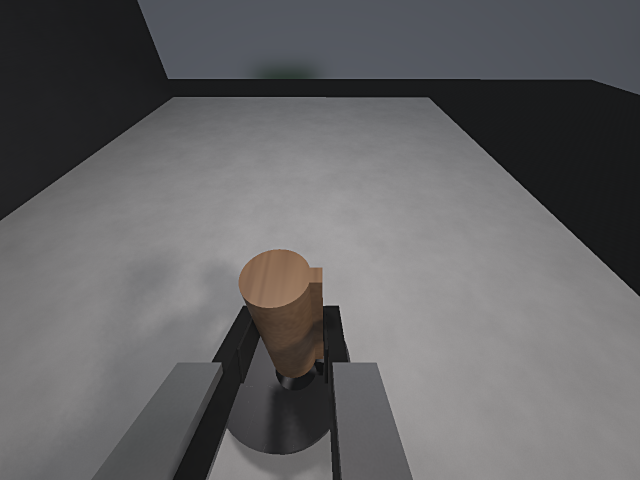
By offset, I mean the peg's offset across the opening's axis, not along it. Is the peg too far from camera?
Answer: Yes
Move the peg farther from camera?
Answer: No
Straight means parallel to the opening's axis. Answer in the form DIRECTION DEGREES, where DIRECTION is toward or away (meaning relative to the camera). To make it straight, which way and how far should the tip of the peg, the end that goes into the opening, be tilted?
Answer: away 2
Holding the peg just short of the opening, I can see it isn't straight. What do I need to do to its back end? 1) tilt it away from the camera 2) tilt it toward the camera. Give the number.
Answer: 2
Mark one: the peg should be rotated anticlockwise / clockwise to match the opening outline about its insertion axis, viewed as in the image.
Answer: clockwise
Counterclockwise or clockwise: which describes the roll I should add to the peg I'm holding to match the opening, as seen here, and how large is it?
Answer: Clockwise, 5°.
